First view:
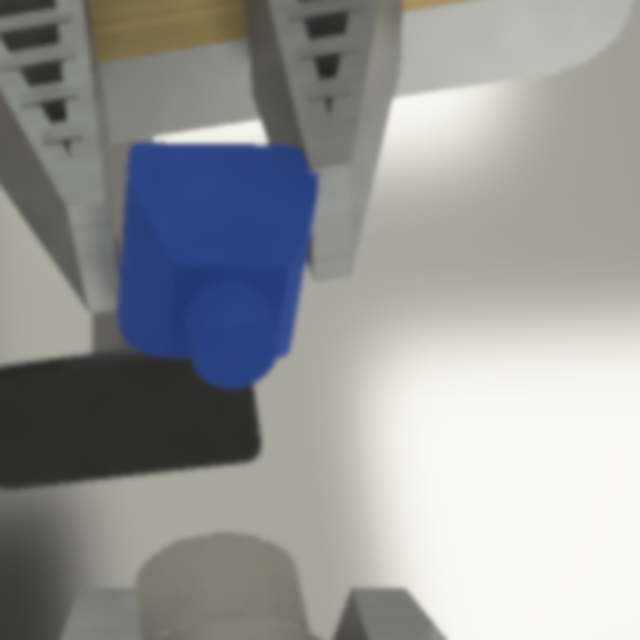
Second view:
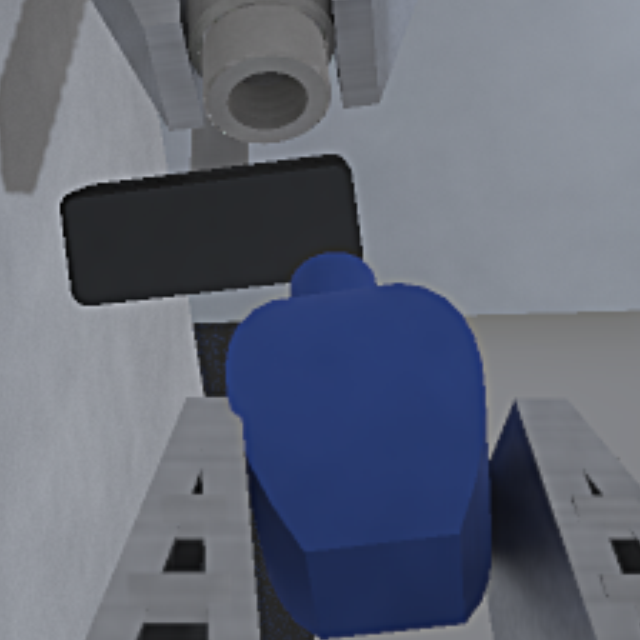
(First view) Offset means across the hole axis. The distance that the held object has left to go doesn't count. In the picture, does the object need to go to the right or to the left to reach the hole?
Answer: It needs to go to the left.
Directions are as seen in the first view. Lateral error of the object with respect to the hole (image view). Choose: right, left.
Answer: Right
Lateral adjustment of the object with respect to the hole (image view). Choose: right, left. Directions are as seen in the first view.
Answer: Left
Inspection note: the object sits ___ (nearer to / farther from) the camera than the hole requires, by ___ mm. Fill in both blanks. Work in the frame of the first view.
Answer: Nearer to, 3.3 mm
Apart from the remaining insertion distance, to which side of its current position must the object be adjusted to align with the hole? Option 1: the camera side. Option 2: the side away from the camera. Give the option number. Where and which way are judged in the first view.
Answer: 2
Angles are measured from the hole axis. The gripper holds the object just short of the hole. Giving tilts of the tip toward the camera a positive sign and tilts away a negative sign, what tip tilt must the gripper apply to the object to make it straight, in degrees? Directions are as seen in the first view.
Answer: -9.5°
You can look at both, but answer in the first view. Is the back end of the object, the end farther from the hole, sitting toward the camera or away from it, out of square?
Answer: Away from it
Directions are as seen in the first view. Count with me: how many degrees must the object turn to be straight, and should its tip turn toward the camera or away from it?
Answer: 9.5 degrees, away from the camera.
